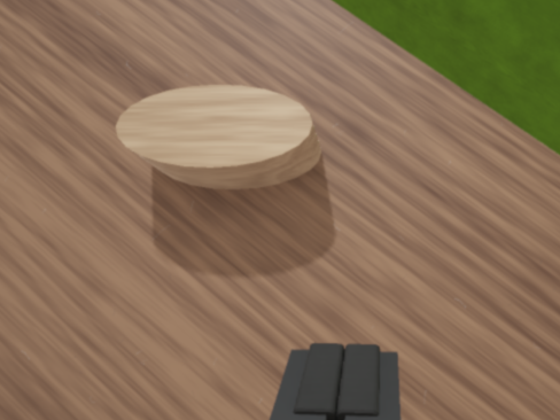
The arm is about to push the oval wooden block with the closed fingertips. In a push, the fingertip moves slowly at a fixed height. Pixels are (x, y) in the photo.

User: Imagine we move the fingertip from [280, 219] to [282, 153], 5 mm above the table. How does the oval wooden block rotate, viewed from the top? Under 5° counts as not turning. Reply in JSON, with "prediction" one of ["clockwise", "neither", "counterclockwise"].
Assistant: {"prediction": "counterclockwise"}
